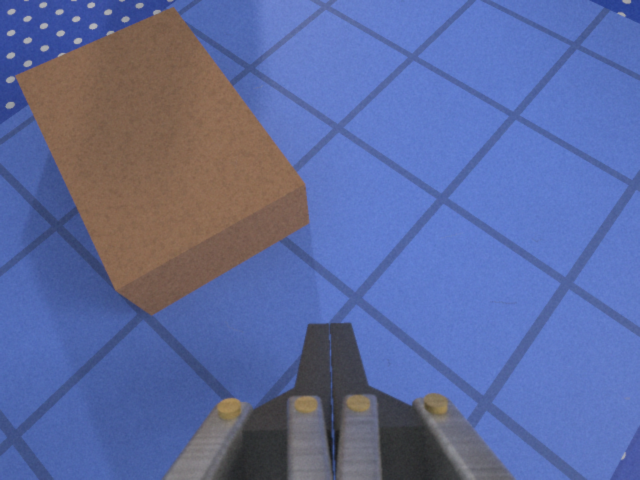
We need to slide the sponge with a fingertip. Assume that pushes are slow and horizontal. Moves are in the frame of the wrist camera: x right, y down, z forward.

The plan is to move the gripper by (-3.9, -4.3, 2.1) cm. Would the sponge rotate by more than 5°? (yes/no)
no

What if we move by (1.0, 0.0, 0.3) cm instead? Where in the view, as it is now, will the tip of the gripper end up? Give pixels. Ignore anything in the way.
(363, 357)

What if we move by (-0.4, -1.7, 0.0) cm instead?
(317, 303)
